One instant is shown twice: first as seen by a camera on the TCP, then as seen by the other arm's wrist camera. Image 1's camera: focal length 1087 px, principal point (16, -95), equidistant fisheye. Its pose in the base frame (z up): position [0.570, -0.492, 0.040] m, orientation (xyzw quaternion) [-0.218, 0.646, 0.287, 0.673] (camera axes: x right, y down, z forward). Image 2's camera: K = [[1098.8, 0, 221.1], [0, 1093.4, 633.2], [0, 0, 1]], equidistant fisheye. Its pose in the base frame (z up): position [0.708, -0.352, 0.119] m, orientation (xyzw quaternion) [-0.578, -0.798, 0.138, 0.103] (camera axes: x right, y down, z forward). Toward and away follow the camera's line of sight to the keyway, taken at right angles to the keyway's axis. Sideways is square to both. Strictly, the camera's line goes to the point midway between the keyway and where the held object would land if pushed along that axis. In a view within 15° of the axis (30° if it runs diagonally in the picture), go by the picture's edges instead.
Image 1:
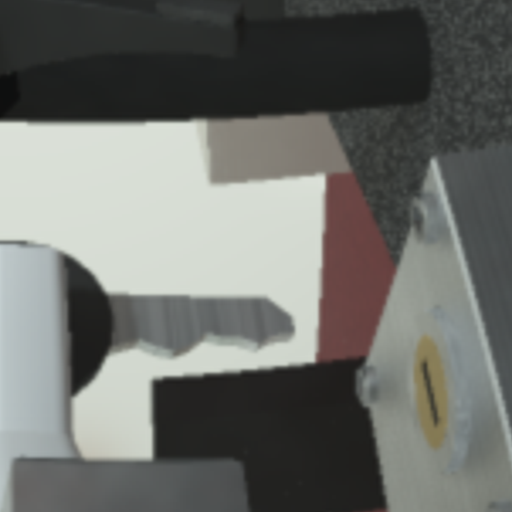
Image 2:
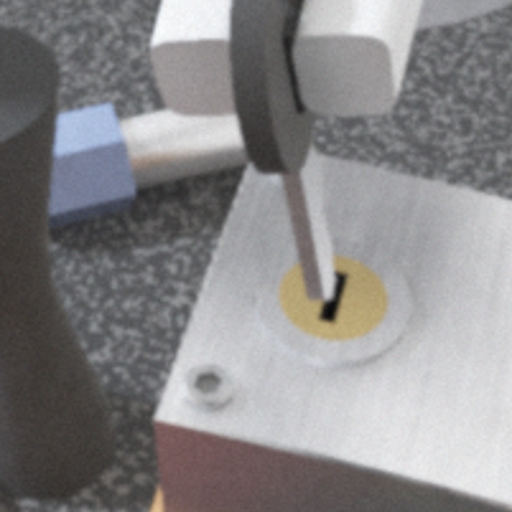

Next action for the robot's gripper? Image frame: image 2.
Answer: Tilt the grasped key's back end 12 deg right, pivoting on its tip. Roll it 5 deg clockwise, as seen from its back end. Move the grasped key 1.2 mm right and 11.4 mm away from the camera. Then push it straight in.
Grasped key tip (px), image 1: (291, 328)
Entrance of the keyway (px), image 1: (430, 391)
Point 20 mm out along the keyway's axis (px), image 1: (270, 412)
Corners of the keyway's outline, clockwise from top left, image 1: (425, 356), (439, 420), (435, 427), (421, 364)
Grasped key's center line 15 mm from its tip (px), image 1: (176, 327)
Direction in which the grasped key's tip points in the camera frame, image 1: [0.99, 0.08, 0.06]
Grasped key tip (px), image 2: (324, 288)
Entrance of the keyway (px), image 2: (333, 296)
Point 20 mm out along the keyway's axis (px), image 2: (348, 196)
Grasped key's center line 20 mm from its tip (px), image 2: (301, 164)
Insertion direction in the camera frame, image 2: [-0.01, 0.34, 0.94]
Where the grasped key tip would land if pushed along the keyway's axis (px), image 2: (314, 364)
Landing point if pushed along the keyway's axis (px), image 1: (412, 313)

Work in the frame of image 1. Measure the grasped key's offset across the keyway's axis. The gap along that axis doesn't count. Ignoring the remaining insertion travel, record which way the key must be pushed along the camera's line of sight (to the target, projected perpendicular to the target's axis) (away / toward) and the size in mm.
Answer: Toward, 4.9 mm
